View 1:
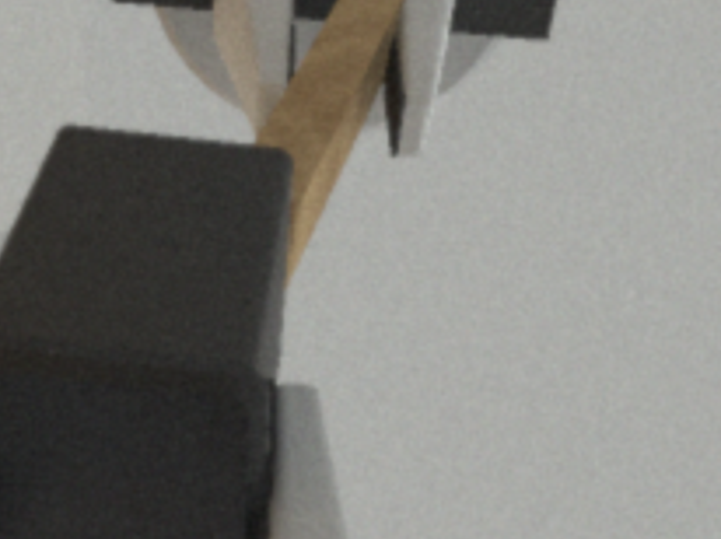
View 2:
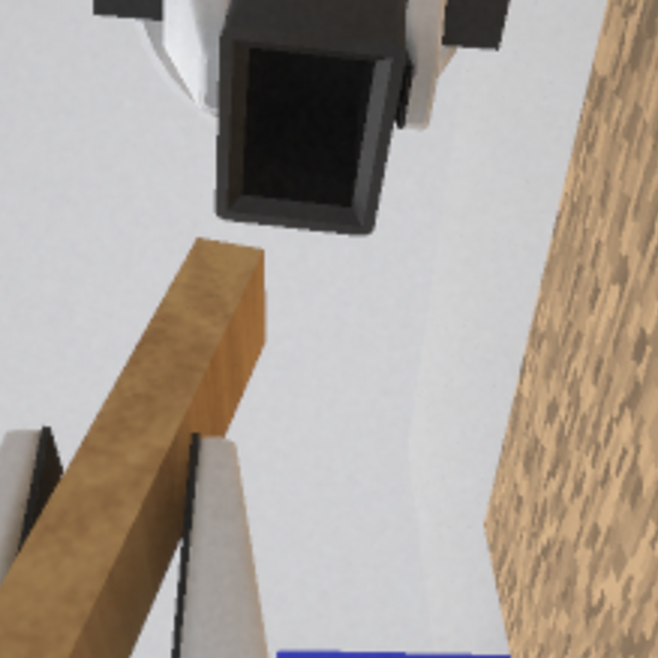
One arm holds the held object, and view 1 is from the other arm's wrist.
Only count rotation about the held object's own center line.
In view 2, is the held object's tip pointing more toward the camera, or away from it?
Away
